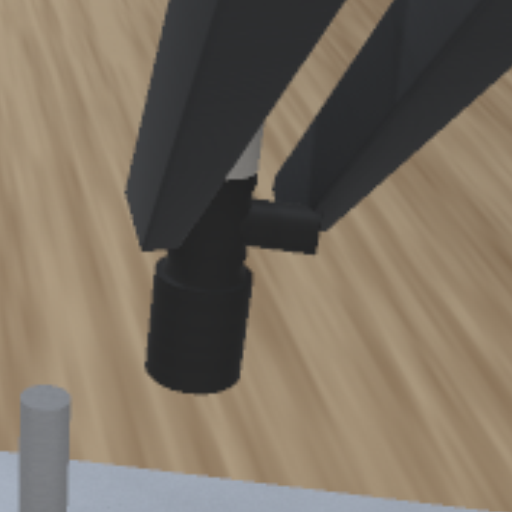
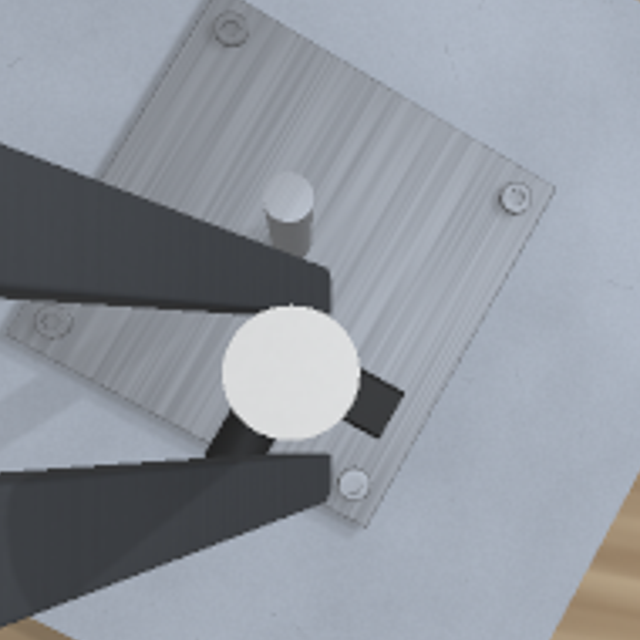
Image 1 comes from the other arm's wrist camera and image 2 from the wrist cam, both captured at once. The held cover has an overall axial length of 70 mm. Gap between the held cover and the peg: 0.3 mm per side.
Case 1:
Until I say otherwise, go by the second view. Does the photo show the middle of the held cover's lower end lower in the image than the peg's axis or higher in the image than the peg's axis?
Lower

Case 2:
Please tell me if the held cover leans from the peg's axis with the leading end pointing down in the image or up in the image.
Up
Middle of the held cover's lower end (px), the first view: (192, 372)
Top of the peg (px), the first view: (45, 397)
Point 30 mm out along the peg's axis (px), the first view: (50, 175)
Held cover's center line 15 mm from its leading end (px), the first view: (204, 267)
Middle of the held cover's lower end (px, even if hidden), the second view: (289, 356)
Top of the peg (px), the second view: (288, 197)
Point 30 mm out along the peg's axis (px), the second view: (285, 157)
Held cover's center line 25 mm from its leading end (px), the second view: (290, 360)
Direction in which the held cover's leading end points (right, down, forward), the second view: [-0.21, 0.00, 0.98]
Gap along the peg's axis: 0.4 mm
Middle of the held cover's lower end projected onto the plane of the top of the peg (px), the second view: (289, 356)
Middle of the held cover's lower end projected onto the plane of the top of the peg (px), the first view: (192, 374)
